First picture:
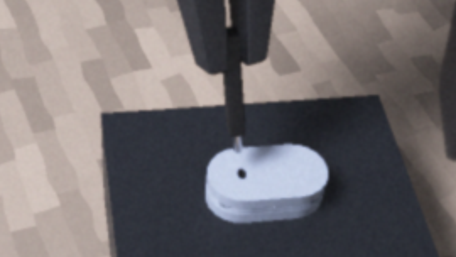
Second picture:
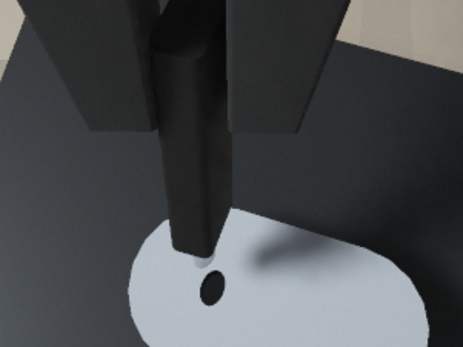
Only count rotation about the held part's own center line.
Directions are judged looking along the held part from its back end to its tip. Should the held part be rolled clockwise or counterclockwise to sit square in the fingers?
counterclockwise
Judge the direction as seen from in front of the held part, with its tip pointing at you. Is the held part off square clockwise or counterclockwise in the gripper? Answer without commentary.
counterclockwise
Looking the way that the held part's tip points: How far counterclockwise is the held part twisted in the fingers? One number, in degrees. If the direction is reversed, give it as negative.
-16
